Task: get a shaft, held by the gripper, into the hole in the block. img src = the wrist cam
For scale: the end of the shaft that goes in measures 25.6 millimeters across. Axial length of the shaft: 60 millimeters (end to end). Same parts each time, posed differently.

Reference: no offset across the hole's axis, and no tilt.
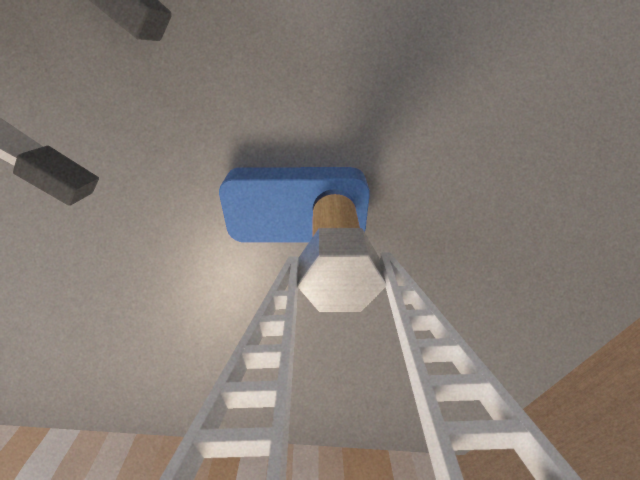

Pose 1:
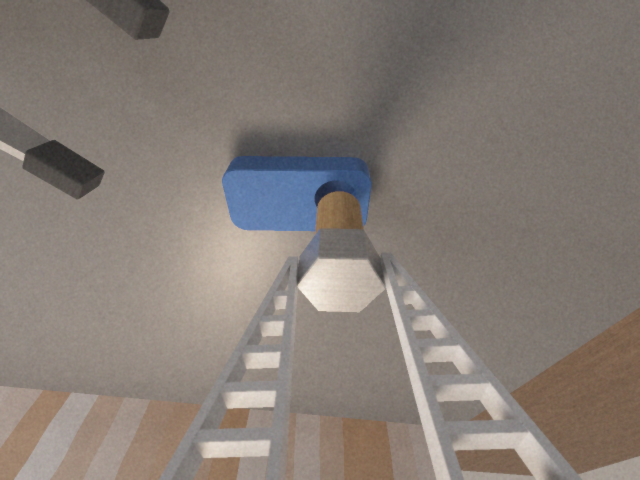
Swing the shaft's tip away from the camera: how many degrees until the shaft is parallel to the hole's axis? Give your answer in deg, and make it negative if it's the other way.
-2
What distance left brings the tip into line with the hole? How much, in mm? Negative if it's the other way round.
+1.6
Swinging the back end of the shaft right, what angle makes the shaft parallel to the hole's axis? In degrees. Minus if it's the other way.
+1
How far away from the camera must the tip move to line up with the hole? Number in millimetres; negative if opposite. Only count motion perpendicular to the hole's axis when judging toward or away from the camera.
-1.1
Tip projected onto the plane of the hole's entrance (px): [338, 200]
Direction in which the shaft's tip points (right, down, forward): [0.04, -0.62, 0.78]

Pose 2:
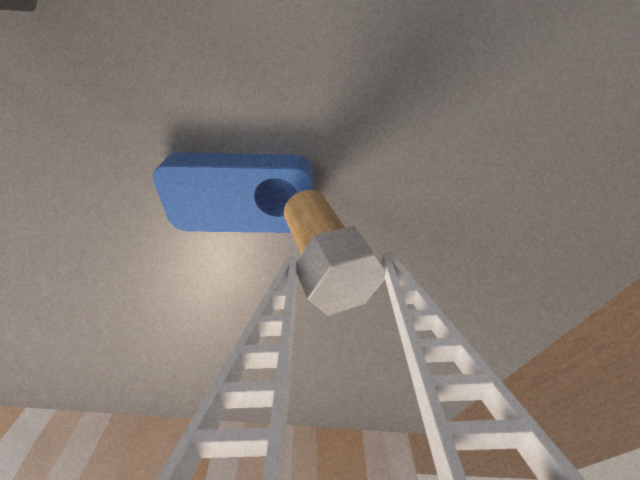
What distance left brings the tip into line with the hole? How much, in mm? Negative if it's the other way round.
+17.2
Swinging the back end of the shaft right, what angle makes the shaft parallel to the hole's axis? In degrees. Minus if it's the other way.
-20
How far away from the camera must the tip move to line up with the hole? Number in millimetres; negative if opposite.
-0.7
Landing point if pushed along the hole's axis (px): [305, 203]
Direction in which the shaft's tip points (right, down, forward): [-0.35, -0.63, 0.69]

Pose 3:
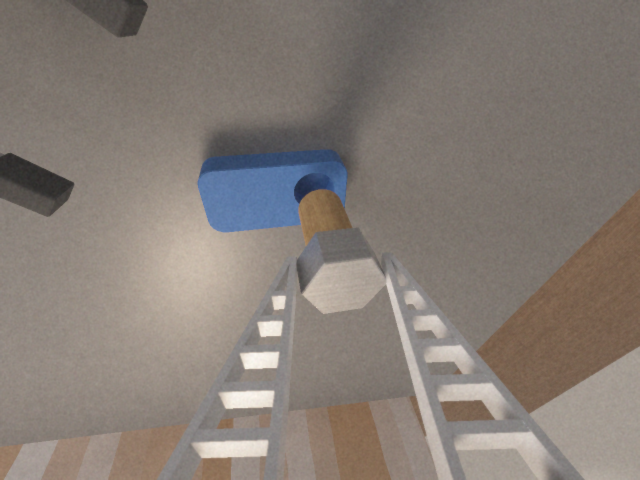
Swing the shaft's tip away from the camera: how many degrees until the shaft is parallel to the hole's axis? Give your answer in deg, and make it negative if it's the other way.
0
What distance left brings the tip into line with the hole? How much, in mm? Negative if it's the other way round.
+0.2
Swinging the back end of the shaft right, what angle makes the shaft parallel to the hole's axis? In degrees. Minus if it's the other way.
0
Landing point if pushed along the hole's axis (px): [314, 191]
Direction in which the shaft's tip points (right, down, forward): [-0.18, -0.65, 0.74]

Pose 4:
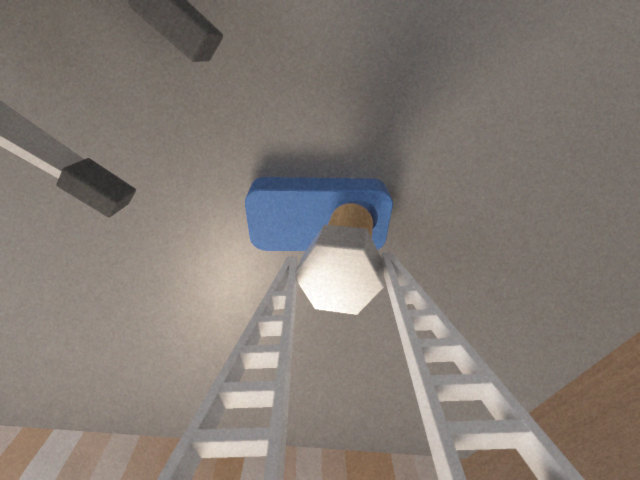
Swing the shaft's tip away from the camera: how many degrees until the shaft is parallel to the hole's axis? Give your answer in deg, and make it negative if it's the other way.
-11
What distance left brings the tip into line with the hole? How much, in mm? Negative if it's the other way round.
-3.8
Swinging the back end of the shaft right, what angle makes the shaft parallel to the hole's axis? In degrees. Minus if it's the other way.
+9
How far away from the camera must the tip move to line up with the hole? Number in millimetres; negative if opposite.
+1.8
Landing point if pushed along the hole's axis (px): [350, 218]
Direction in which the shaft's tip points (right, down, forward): [0.19, -0.46, 0.87]
